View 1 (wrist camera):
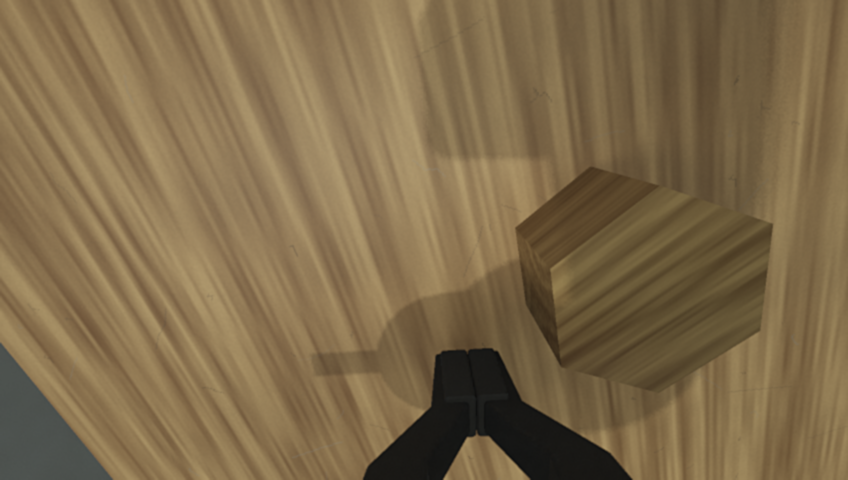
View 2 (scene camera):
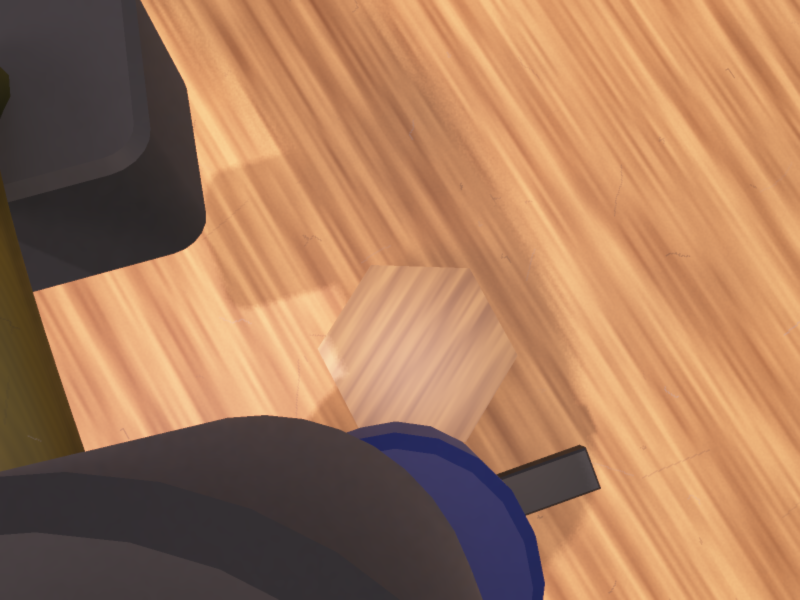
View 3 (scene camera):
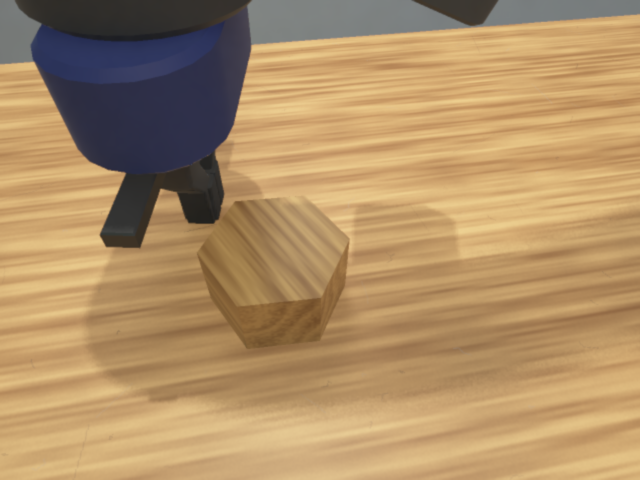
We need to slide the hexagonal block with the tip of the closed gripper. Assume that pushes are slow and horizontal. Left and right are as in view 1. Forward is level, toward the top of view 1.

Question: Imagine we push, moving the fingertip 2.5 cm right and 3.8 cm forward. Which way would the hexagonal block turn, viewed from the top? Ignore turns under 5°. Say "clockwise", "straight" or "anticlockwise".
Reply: clockwise

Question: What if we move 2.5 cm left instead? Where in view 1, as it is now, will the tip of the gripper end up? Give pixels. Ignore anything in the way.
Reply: [390, 367]
